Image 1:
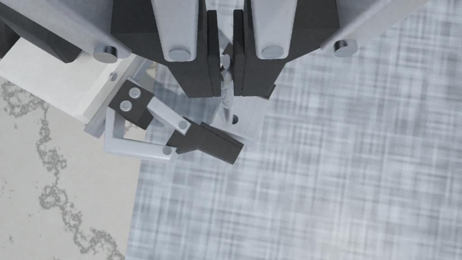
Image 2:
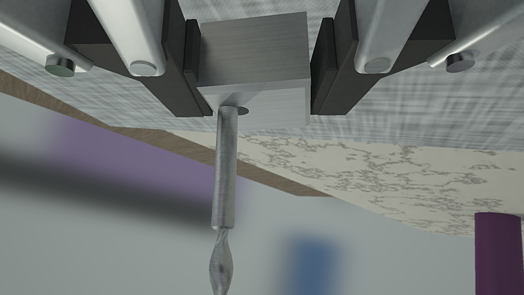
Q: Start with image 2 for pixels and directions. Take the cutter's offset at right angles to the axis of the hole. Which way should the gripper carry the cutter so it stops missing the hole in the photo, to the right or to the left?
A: It should carry it to the right.
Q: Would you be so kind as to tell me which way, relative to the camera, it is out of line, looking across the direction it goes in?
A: Toward the camera
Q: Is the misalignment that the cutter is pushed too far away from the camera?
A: No
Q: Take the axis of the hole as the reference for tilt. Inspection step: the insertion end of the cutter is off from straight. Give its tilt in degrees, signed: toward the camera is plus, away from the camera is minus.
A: -2°
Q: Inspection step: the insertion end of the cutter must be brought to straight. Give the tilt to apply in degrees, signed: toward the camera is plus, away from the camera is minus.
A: 2°
